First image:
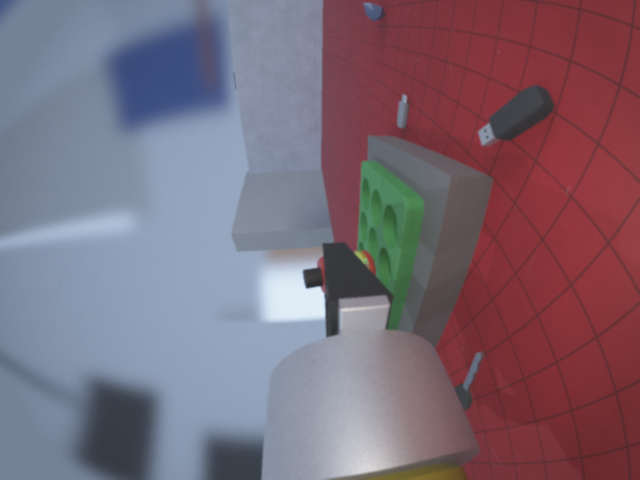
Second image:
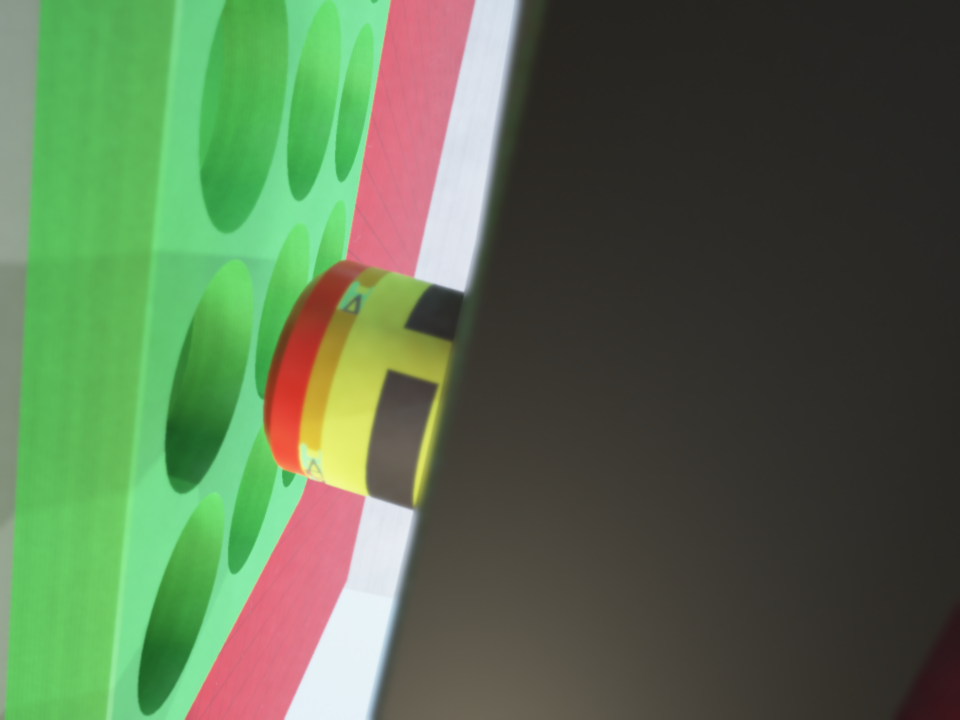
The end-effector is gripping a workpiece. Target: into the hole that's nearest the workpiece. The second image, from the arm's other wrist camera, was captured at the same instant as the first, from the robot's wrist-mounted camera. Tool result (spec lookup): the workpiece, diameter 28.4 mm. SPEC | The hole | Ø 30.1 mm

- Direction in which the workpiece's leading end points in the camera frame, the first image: [0.97, -0.13, 0.22]
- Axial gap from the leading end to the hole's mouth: 10.3 mm
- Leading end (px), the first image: (369, 268)
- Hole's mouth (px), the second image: (214, 376)
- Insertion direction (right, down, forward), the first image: [1.00, -0.06, 0.07]
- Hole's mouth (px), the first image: (384, 267)

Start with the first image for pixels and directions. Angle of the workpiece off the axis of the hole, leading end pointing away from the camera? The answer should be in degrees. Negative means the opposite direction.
+8

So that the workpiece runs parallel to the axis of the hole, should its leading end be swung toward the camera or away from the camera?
Toward
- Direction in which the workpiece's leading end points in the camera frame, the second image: [-0.95, -0.28, 0.12]

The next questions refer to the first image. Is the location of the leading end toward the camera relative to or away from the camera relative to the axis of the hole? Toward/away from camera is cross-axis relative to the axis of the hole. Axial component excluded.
Away
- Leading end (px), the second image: (307, 360)
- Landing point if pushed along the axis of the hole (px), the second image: (229, 343)
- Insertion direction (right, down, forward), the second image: [-0.98, -0.22, -0.04]

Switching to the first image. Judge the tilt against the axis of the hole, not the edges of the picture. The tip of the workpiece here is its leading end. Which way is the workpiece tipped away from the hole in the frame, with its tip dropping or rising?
rising
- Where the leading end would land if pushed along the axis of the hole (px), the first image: (382, 267)
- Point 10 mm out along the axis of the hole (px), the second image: (292, 393)
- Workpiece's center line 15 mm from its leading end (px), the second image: (414, 392)
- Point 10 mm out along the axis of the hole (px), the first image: (371, 268)

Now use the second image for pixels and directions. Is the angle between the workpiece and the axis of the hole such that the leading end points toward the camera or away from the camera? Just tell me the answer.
Away
